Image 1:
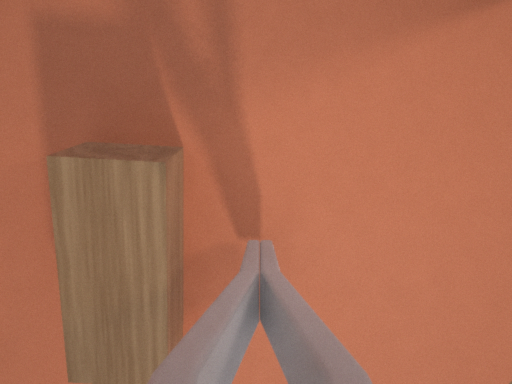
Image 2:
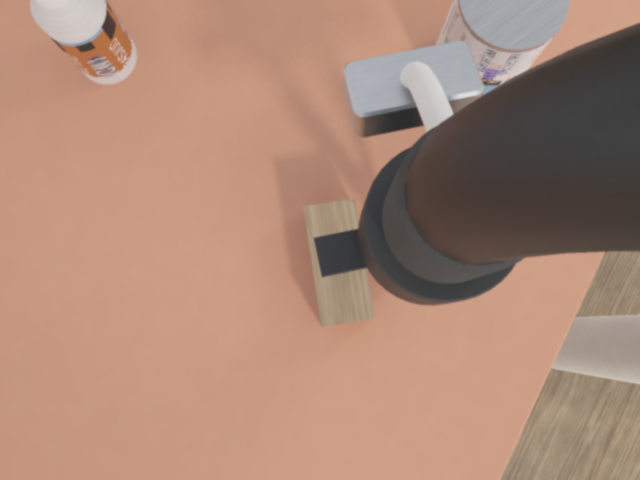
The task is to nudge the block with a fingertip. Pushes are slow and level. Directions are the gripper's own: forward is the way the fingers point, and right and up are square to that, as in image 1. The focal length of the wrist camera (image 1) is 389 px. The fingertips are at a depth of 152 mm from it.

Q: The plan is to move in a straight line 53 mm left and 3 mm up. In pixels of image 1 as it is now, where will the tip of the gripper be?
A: (124, 257)

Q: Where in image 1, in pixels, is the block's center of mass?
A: (126, 262)

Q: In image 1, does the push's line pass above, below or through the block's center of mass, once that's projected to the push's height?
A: Through it

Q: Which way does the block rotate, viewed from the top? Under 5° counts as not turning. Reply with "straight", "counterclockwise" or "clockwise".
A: straight

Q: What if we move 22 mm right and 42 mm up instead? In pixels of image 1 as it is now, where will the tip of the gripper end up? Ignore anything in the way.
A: (320, 157)

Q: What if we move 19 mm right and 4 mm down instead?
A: (308, 273)

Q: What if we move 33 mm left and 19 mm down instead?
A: (177, 306)

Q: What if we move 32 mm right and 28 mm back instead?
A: (361, 304)
